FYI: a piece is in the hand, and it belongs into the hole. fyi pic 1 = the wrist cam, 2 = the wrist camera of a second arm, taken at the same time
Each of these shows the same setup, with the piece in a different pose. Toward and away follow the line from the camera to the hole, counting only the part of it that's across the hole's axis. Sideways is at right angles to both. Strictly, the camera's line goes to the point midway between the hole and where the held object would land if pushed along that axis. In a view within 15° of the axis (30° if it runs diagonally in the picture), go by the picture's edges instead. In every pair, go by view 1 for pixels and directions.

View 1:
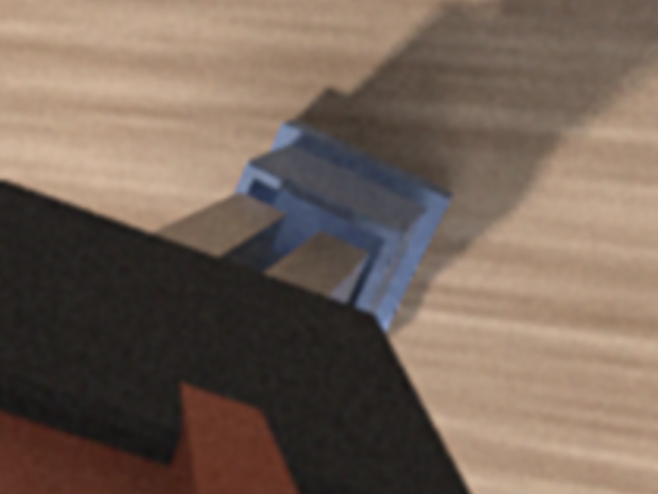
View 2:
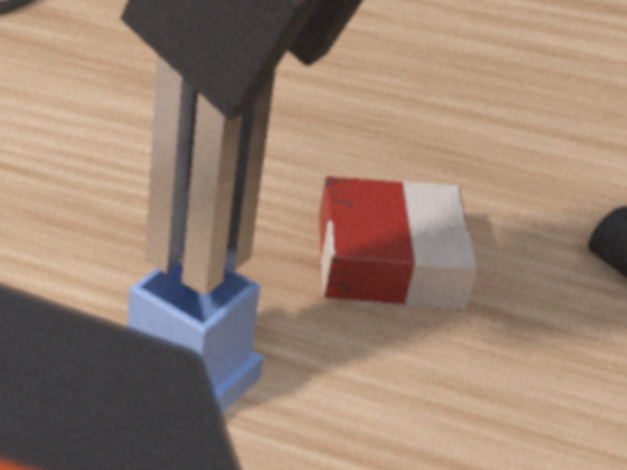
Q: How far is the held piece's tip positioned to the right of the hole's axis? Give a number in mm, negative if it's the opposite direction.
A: 0.0

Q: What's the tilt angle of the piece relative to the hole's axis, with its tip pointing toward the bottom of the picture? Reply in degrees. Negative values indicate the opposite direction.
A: 0

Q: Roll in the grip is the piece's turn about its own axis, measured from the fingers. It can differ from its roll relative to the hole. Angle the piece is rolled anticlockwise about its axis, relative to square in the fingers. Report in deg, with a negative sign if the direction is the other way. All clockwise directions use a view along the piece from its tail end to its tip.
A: 0
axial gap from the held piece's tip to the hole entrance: 6.9 mm

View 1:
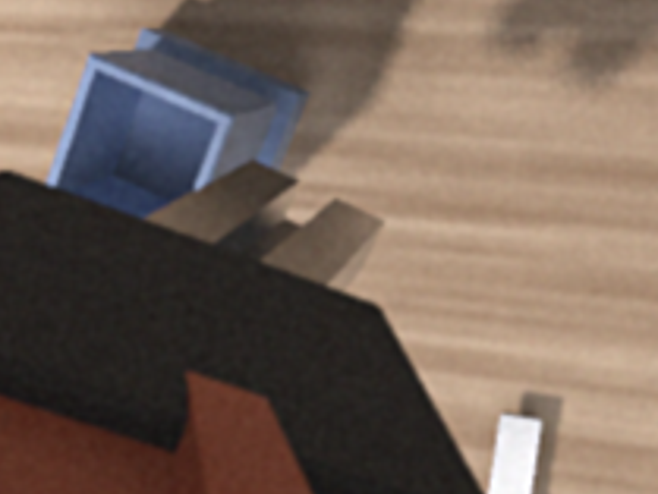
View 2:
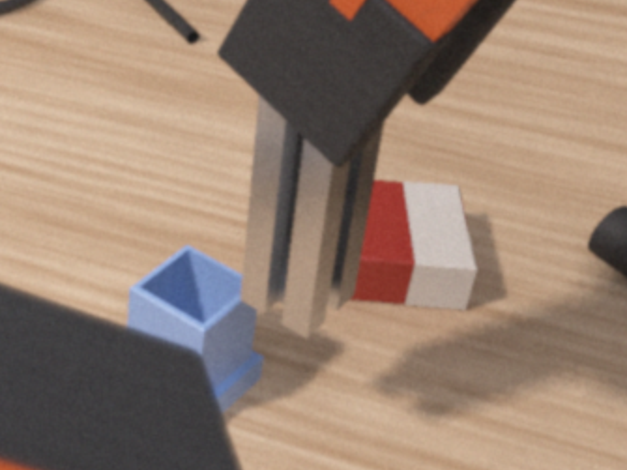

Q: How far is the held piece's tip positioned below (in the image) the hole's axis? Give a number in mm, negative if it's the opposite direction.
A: 16.8

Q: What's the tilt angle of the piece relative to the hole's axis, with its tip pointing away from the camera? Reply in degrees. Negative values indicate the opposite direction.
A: -2

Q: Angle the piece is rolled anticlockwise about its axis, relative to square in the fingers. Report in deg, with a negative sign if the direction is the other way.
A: 0
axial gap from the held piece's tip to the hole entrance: 10.4 mm

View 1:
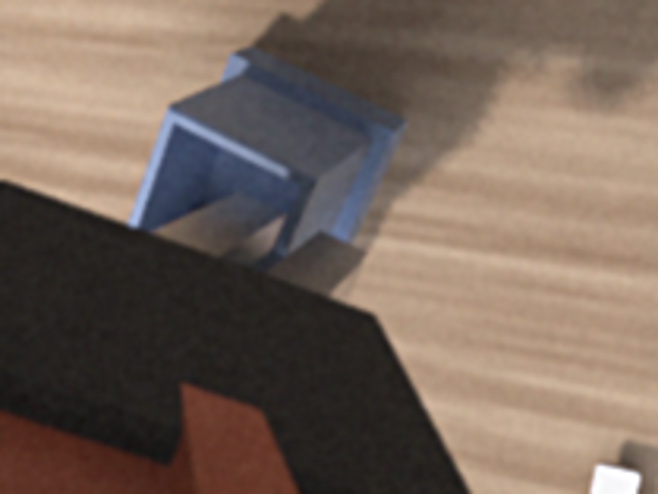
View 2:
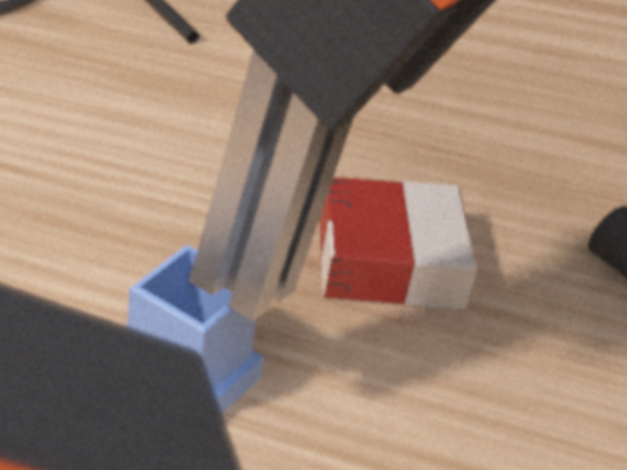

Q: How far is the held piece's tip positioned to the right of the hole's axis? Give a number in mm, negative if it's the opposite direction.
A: 10.3

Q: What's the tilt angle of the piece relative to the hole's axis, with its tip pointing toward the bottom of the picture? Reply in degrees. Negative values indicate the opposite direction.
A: 8

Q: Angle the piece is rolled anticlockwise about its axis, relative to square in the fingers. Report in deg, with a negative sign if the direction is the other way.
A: 0
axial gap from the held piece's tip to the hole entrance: 6.9 mm
